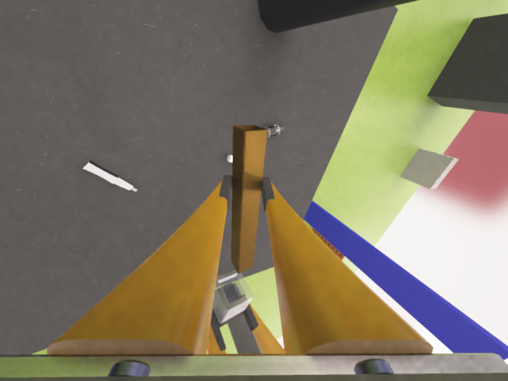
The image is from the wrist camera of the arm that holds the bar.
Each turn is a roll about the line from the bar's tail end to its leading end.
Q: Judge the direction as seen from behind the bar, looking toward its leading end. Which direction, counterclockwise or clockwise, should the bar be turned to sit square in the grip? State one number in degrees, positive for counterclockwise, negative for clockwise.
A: -30

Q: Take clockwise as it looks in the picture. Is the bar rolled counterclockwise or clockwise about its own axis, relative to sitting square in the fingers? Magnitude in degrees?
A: Counterclockwise, 30 degrees

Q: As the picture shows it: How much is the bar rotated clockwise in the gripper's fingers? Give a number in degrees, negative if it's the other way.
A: -30

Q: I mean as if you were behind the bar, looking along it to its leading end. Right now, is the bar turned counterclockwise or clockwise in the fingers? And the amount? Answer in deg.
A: Counterclockwise, 30 degrees
